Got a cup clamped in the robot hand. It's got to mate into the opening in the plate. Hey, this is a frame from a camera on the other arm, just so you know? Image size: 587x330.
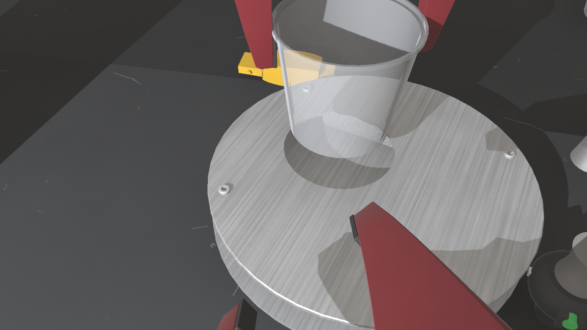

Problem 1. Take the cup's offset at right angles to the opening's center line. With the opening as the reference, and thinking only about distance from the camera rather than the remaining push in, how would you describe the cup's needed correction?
Further from the camera
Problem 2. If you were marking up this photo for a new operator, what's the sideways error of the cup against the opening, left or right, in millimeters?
Left, 1.2 mm
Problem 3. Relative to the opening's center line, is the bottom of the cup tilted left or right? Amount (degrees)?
0 deg
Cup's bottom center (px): (339, 123)
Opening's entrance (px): (339, 147)
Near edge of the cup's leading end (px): (335, 157)
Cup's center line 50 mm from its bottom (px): (348, 27)
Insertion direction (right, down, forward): [-0.01, 0.69, 0.72]
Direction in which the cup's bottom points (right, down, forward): [-0.01, 0.69, 0.72]
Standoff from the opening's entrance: 19.4 mm
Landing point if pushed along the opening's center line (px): (336, 152)
